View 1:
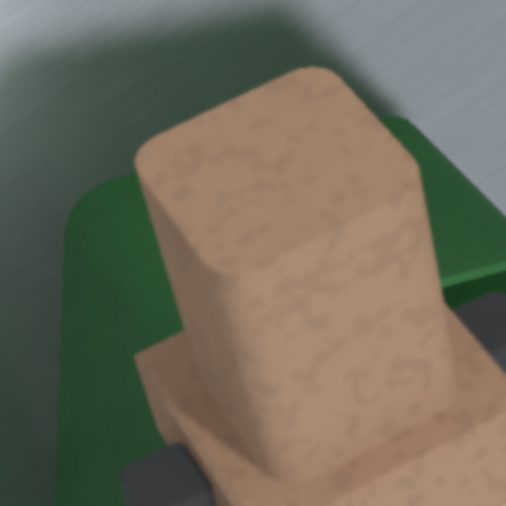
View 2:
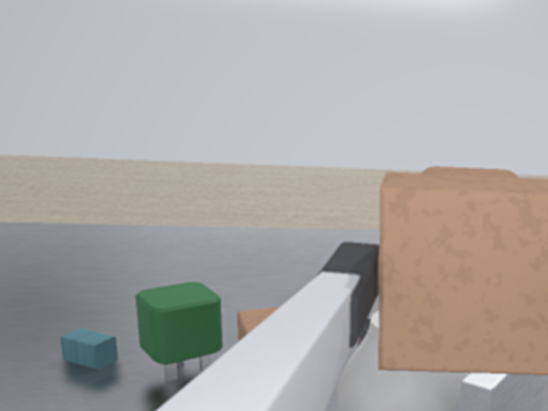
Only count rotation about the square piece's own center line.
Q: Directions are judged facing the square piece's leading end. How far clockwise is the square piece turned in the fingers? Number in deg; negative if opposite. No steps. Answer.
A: 1
